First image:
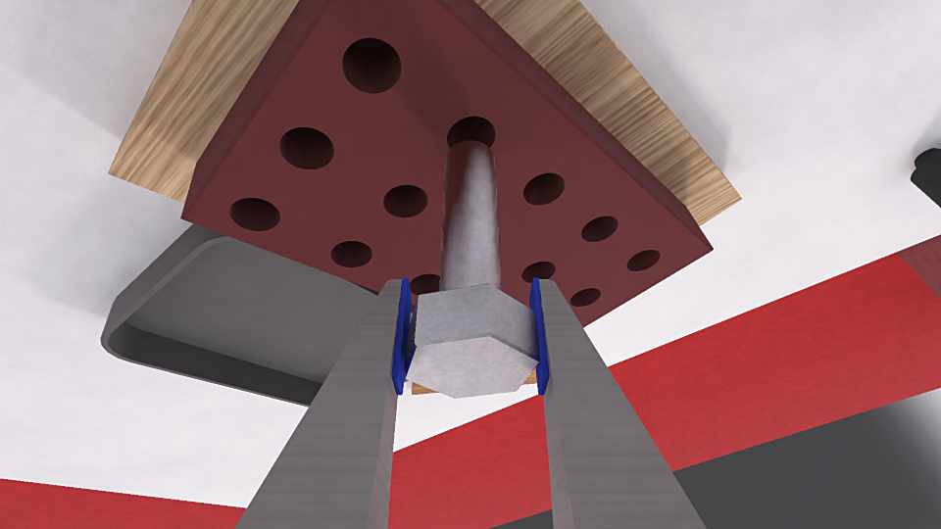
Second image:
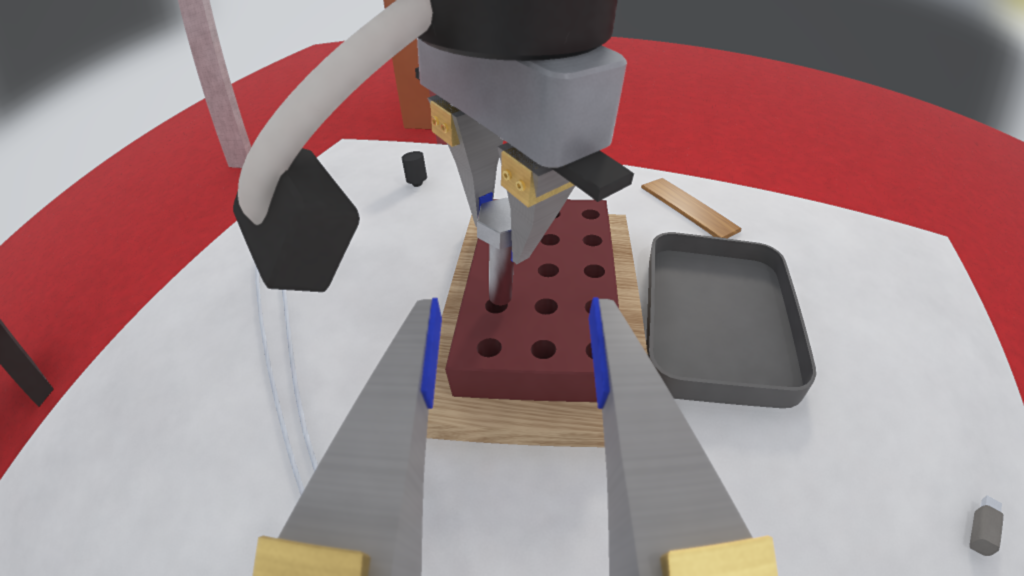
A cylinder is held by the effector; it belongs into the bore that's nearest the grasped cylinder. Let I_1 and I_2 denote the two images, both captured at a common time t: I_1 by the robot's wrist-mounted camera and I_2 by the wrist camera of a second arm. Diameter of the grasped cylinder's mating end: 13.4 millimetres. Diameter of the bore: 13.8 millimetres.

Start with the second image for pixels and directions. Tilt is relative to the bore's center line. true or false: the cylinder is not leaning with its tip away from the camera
false
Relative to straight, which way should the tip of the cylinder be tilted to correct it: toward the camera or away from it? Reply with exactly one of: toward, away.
toward
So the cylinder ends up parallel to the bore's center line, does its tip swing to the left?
no
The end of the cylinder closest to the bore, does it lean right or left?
It leans left.
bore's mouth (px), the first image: [471, 137]
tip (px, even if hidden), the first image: [470, 156]
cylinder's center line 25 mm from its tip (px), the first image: [470, 221]
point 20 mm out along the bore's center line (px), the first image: [484, 185]
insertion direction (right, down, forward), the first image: [-0.17, -0.77, 0.62]
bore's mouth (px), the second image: [496, 305]
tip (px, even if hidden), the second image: [500, 298]
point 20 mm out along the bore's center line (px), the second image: [493, 279]
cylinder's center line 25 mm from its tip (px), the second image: [501, 269]
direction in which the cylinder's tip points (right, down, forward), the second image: [-0.05, 0.65, 0.76]
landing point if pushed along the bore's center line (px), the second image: [500, 304]
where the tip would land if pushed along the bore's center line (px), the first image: [467, 145]
